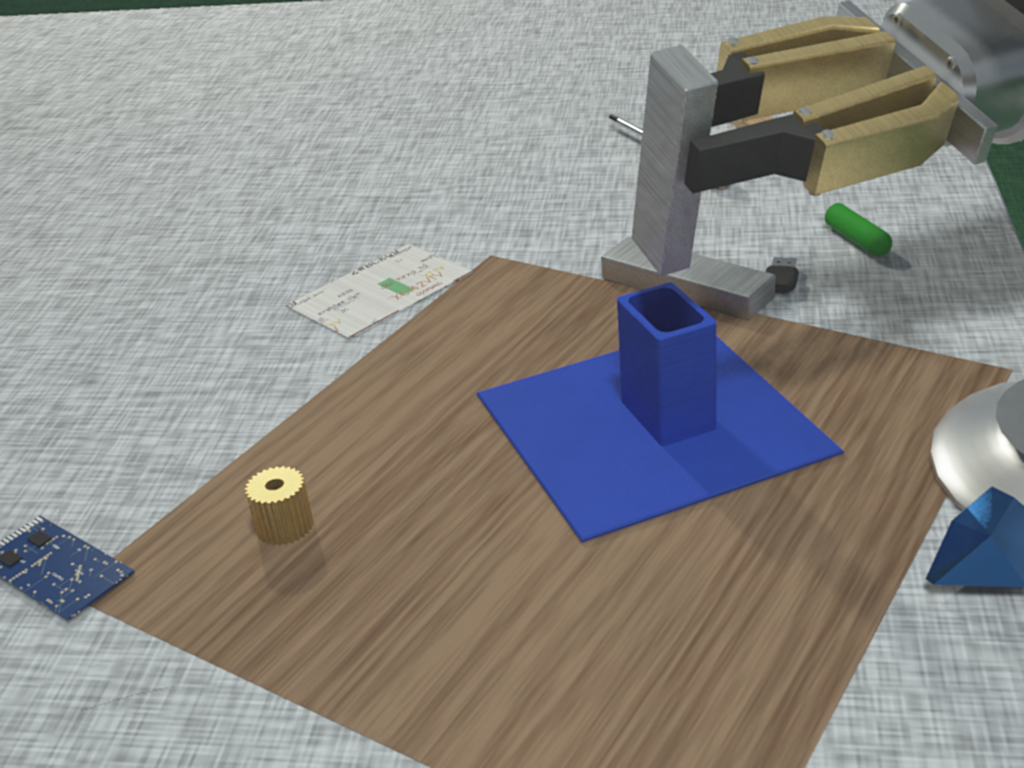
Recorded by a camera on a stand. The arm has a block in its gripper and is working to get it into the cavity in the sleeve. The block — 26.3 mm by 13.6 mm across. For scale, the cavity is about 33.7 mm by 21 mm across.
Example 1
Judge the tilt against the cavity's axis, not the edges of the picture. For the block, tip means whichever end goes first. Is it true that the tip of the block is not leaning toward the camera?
Yes
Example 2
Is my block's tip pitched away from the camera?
Yes.
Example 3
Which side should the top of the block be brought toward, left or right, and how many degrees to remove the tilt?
Left, 7°
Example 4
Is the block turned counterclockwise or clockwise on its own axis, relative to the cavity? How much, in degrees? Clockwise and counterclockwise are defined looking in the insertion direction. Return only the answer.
1° counterclockwise
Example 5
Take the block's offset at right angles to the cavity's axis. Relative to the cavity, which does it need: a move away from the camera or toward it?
toward
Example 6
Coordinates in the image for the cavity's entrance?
[665, 309]
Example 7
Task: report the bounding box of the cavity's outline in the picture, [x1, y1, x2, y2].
[624, 285, 708, 334]
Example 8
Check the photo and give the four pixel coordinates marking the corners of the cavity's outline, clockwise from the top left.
[624, 298], [668, 285], [708, 320], [661, 334]
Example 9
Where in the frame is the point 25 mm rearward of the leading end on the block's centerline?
[666, 204]
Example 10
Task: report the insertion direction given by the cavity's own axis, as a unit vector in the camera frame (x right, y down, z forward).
[0.09, 0.83, 0.55]
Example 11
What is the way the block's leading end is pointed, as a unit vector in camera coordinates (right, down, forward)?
[-0.01, 0.68, 0.74]
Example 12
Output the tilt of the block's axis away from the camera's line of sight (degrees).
49
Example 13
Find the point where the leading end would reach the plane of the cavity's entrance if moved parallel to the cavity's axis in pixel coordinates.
[661, 301]
